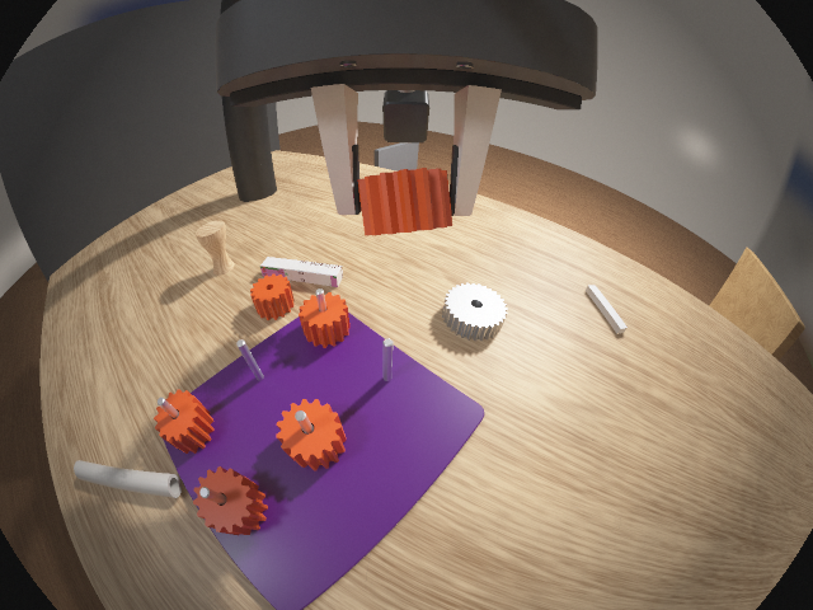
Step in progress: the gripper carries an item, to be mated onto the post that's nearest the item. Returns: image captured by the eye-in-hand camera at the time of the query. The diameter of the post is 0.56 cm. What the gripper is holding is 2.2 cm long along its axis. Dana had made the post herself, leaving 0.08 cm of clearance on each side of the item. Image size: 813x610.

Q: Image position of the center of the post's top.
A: x=388, y=341
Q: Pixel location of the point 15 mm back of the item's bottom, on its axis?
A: x=404, y=192
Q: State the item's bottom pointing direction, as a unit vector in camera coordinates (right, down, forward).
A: [0.11, 0.94, 0.32]
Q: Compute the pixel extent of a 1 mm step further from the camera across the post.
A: 1.4
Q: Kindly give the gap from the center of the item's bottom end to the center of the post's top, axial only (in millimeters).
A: 68.8
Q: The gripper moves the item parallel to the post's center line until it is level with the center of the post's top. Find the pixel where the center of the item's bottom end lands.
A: x=400, y=338
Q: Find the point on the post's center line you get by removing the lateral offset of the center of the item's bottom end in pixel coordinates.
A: x=391, y=231
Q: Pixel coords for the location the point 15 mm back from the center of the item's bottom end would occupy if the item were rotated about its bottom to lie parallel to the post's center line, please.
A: x=410, y=195
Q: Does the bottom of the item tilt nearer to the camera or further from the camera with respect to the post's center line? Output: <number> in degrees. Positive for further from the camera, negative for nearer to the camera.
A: -25
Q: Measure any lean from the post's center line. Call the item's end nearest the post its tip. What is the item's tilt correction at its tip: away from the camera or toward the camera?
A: The tip needs 25° away from the camera.
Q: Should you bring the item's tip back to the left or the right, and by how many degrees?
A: The left, 10°
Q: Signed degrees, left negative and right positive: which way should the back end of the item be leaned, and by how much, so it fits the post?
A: +10°
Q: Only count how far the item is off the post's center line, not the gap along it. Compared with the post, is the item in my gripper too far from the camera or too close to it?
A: It's too far from the camera.
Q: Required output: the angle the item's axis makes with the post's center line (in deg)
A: 27
